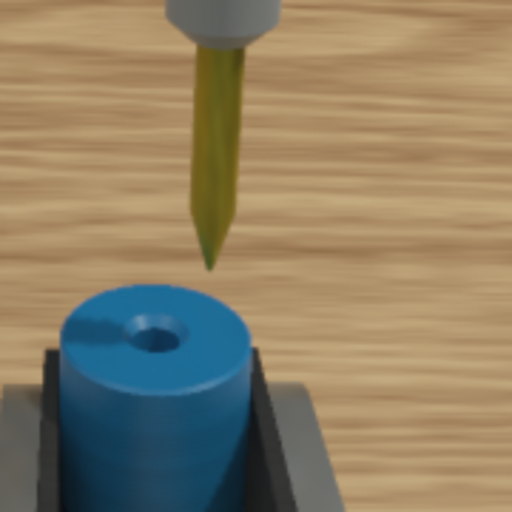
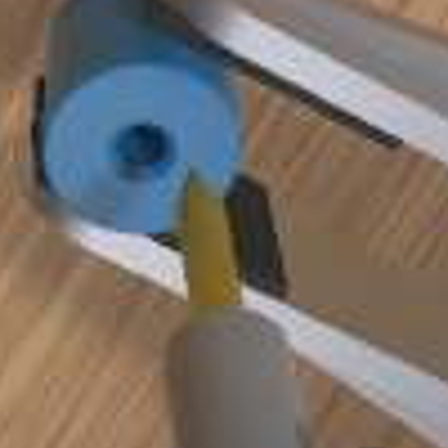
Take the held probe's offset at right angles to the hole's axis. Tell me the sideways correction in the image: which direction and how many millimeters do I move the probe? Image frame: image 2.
Left, 4.7 mm

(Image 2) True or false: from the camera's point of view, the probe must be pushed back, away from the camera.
True

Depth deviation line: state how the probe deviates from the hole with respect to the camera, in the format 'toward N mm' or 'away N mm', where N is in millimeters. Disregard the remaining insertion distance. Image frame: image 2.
toward 2.9 mm

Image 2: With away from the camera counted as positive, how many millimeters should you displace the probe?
2.9 mm

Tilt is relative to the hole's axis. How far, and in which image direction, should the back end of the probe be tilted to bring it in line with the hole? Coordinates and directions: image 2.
3° to the left

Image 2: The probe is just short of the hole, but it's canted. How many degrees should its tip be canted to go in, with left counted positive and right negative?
-3°

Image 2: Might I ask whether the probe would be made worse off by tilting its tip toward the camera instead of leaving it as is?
Yes

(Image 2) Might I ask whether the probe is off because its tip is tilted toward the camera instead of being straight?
Yes

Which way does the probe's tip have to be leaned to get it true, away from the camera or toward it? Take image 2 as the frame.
Away
